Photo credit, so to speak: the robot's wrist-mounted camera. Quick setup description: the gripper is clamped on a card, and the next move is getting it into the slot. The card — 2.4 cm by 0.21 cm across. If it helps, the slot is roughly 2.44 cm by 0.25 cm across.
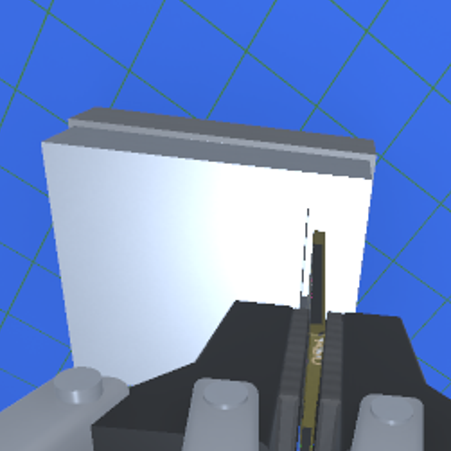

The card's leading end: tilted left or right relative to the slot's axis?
Left

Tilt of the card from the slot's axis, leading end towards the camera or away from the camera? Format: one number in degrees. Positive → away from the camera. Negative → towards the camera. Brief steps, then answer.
Leading end at (313, 287)
30 mm back along its center line: (311, 391)
If it were straight, that would be at (303, 373)
The difference has a component of 18.5 px away from the camera
At about 5.6 px/mm, that's 18.5 / 5.6 = 3.3 mm
Its tail end leans asin(3.3 / 30) = 6° that way, so its leading end points towards the camera
Answer: -6

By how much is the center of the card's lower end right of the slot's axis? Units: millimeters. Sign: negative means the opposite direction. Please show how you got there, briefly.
Leading end at (313, 287), slot at (308, 268)
Gap along the axis ≈ 7.5 mm
Pushed straight in, it lands at (315, 272)
Its miss has a component of 7.5 px right
Scale that way ≈ 5.01 px/mm
Offset = 7.5 / 5.01 = 1.5 mm
Answer: 1.5

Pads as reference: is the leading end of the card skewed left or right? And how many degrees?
3 deg left
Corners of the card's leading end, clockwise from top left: (313, 229), (325, 230), (314, 339), (303, 338)
